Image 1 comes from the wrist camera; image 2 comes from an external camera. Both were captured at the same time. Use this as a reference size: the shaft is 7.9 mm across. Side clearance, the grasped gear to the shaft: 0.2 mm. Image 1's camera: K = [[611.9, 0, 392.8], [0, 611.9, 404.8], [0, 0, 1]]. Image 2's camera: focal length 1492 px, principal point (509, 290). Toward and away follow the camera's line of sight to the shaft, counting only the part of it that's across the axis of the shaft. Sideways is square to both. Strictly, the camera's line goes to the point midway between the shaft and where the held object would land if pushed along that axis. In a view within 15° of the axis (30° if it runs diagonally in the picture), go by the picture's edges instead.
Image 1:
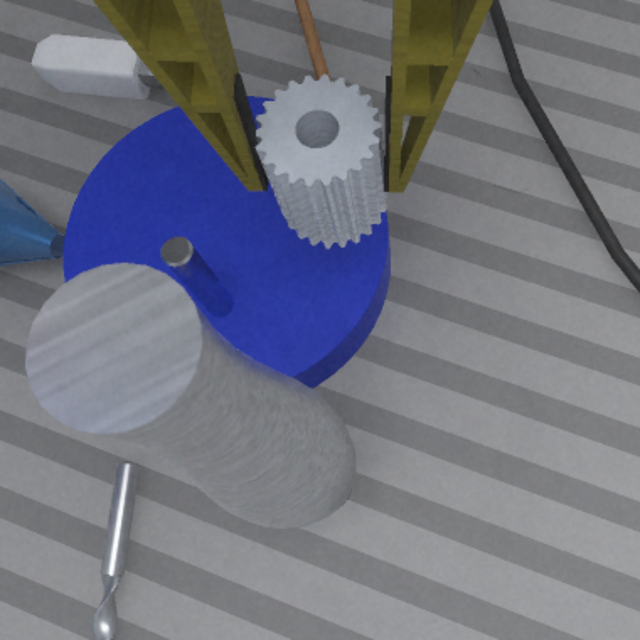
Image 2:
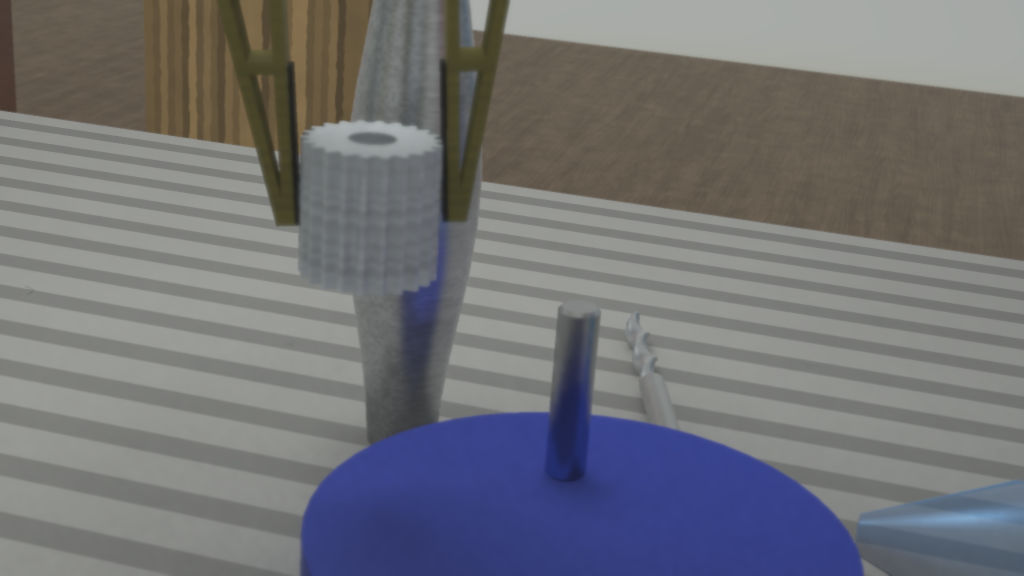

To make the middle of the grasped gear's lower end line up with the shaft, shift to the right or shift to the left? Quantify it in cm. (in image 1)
Left, 3.78 cm
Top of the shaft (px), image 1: (175, 250)
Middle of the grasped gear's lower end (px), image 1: (334, 199)
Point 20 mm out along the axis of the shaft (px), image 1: (137, 204)
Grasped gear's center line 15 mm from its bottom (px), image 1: (324, 158)
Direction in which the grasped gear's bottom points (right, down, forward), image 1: [0.04, 0.23, 0.97]
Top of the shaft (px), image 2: (579, 306)
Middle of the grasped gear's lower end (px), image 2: (367, 271)
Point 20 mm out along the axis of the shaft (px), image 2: (589, 202)
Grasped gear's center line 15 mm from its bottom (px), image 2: (370, 188)
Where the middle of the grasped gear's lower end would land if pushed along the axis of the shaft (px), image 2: (366, 315)
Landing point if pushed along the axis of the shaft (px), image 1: (339, 218)
